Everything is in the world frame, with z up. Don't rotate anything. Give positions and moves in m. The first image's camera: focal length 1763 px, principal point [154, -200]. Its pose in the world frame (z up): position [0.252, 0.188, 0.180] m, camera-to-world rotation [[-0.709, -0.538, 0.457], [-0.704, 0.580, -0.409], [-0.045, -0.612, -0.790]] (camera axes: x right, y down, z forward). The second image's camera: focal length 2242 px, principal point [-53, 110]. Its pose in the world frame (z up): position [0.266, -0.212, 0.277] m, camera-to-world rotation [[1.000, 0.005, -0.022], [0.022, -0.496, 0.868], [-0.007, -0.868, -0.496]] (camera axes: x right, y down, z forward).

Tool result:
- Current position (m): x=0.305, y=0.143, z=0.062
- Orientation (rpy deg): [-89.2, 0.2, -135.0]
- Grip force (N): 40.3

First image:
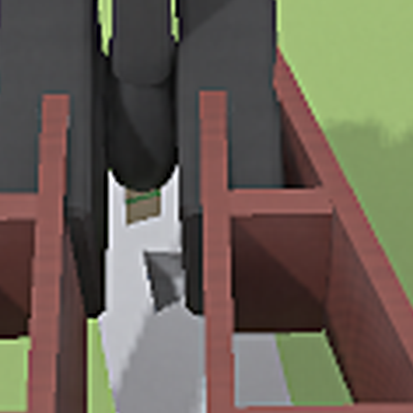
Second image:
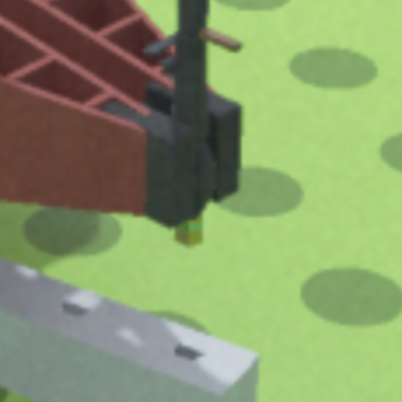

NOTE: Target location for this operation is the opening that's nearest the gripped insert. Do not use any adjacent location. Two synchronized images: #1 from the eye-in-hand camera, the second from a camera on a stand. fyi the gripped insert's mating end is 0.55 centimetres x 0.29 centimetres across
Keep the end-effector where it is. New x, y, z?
x=0.305, y=0.143, z=0.062

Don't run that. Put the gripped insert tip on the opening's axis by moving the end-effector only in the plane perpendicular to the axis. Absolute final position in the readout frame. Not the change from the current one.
x=0.306, y=0.140, z=0.062
